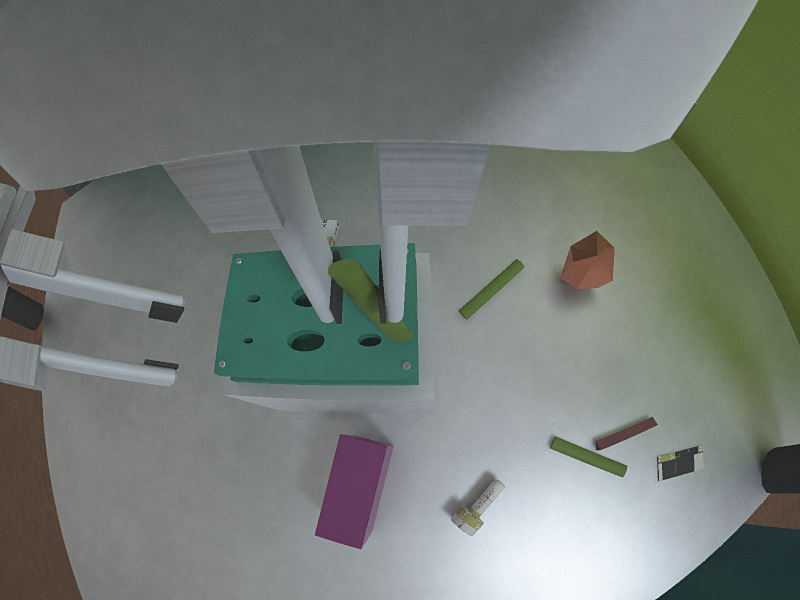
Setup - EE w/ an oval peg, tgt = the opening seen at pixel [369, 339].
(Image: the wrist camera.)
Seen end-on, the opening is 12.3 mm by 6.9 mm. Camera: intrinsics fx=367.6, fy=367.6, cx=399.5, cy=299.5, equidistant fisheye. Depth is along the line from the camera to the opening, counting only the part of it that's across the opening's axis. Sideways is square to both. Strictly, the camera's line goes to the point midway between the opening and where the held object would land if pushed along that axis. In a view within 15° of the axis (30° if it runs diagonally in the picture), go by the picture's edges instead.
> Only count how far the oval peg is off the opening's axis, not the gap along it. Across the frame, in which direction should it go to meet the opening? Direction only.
left
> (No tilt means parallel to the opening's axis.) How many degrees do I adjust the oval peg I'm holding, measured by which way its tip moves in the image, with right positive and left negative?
-9°
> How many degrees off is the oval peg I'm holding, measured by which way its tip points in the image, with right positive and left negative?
9°
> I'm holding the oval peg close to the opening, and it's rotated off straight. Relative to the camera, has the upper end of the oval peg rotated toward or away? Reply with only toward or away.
away
